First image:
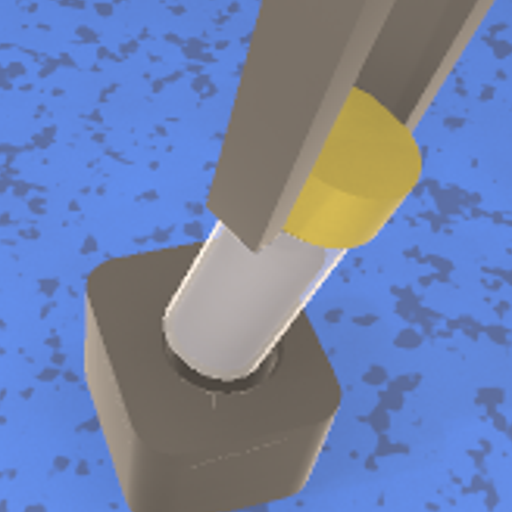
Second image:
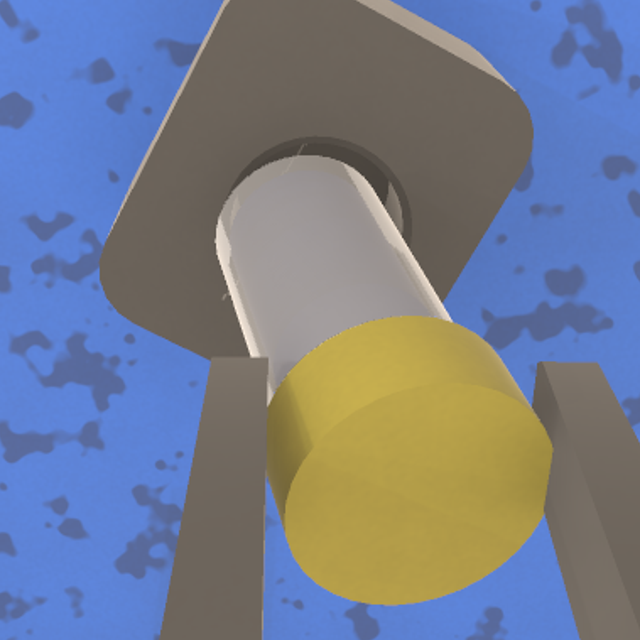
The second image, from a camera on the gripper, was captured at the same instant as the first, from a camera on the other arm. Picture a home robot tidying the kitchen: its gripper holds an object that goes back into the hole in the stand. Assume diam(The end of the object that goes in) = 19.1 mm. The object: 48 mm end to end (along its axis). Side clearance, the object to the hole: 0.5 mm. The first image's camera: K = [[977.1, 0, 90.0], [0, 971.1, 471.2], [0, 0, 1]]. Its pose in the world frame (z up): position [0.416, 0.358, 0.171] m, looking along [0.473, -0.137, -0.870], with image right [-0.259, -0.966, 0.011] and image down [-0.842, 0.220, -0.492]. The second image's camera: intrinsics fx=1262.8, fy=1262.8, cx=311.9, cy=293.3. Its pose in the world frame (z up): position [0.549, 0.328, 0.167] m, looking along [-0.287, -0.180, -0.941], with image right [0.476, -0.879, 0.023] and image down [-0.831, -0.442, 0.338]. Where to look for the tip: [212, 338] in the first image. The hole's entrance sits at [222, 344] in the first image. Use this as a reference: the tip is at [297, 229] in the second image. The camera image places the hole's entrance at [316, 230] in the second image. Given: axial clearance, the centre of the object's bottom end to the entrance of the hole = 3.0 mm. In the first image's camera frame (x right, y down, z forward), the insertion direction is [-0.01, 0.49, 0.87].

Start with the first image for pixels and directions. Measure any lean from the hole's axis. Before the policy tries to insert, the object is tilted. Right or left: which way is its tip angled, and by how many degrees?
Left, 15.7 degrees
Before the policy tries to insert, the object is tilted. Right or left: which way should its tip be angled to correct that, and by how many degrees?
Right, 15.7 degrees
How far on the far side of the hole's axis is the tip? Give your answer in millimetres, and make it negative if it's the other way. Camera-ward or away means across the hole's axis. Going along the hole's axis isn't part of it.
-1.3
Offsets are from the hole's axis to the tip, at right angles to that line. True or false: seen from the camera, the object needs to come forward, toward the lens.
False
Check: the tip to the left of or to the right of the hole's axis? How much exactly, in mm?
2.1 mm left
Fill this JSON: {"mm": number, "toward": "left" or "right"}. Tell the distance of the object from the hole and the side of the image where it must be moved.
{"mm": 2.1, "toward": "right"}
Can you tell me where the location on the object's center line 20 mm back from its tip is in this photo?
[260, 266]
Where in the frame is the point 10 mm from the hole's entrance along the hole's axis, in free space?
[230, 309]
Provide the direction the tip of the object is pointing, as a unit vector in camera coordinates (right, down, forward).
[-0.29, 0.47, 0.83]
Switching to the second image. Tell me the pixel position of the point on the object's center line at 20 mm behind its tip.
[340, 321]
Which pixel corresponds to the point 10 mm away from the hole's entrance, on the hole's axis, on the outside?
[319, 257]
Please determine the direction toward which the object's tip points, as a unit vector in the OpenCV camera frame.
[-0.22, -0.50, 0.84]
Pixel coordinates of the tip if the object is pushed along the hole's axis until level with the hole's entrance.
[297, 221]
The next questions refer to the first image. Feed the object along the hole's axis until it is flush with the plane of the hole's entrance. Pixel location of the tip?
[210, 348]
